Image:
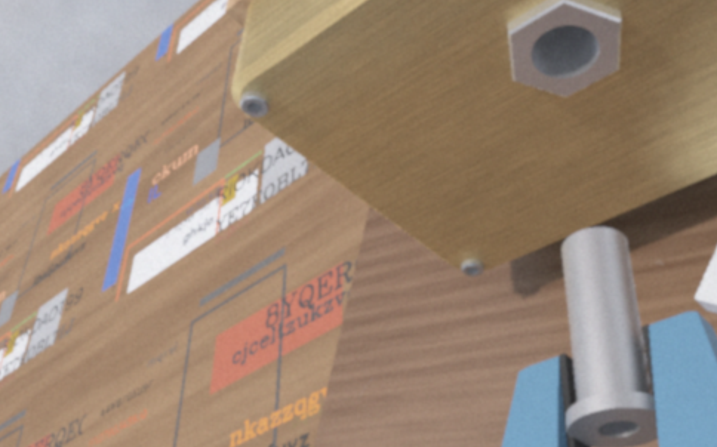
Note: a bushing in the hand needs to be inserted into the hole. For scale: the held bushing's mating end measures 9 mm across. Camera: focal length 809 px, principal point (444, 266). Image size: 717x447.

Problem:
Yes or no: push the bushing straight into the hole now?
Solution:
Yes. It's lined up and straight, so slide it straight in.
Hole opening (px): (565, 52)
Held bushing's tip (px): (594, 247)
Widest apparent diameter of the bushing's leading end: 66 px
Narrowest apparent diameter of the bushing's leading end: 38 px
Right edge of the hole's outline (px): (599, 46)
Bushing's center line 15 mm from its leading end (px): (606, 341)
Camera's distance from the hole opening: 14.0 cm
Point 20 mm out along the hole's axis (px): (576, 141)
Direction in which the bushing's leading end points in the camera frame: [0.00, -0.82, 0.57]
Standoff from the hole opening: 39.8 mm
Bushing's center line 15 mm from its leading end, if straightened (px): (606, 342)
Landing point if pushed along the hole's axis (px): (569, 53)
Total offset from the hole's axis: 0.8 mm
